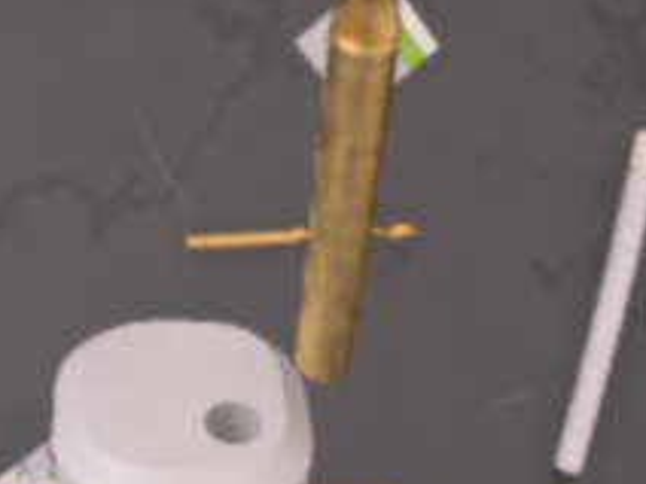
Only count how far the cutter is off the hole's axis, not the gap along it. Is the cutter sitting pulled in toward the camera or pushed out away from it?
Pushed out away from the camera, 5.9 mm.

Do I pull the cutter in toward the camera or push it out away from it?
Pull it in toward the camera, 5.9 mm.

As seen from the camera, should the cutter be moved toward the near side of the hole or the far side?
near

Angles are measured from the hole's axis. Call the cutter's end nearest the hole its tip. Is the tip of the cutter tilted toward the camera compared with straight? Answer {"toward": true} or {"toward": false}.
{"toward": false}

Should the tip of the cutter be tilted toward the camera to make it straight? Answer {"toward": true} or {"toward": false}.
{"toward": true}

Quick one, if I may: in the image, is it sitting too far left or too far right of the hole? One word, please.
right

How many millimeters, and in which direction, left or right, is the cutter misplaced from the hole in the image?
5.6 mm, right
